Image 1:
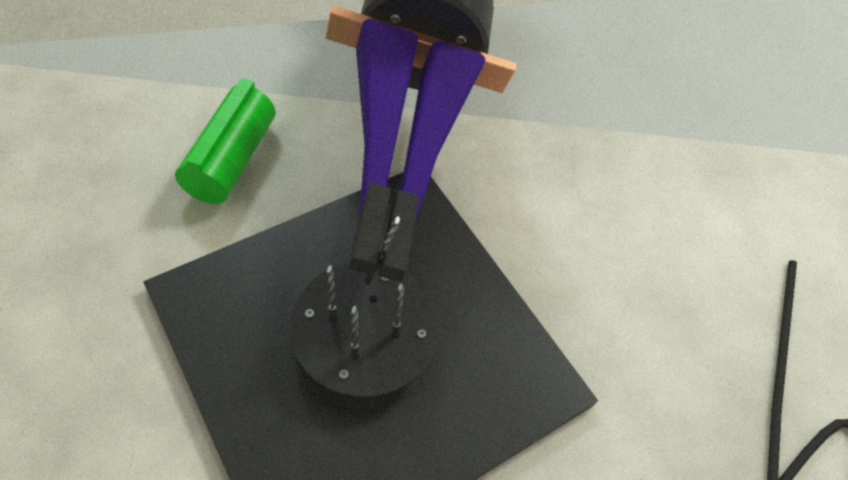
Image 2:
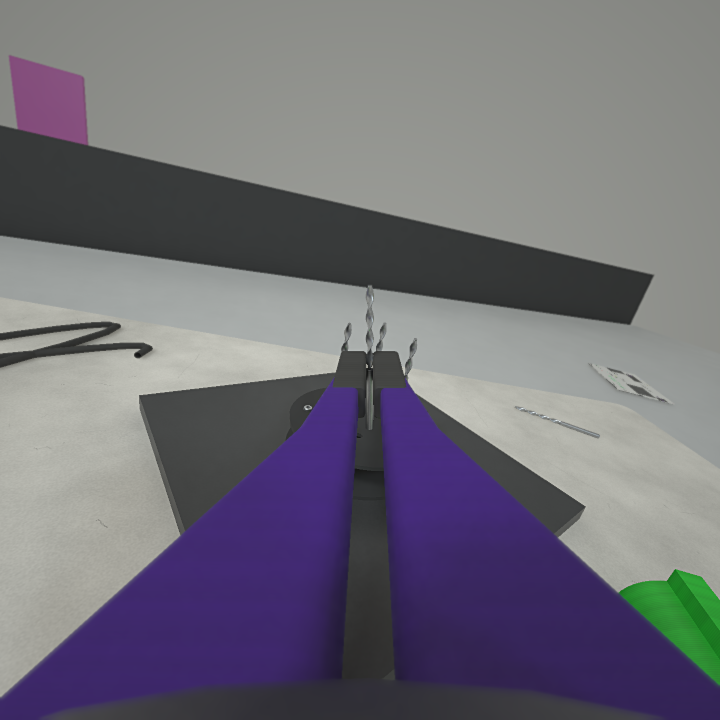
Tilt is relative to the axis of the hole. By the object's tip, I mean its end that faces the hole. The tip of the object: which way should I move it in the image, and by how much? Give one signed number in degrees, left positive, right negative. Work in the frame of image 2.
12°
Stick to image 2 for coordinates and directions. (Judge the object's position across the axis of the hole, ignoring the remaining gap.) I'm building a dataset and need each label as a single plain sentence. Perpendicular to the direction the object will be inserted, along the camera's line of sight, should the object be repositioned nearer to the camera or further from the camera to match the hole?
It should be repositioned further from the camera.
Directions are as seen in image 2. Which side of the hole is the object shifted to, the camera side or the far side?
The camera side, 4.1 mm.
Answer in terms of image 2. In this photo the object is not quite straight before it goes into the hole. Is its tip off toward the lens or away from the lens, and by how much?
Toward the lens, 2°
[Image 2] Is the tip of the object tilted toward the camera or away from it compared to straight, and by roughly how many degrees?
Toward the camera, 2°
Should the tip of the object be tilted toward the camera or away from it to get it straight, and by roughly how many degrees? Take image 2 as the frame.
Away from the camera, 2°
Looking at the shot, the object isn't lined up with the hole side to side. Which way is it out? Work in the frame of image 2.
Right
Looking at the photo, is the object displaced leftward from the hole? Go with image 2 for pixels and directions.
No
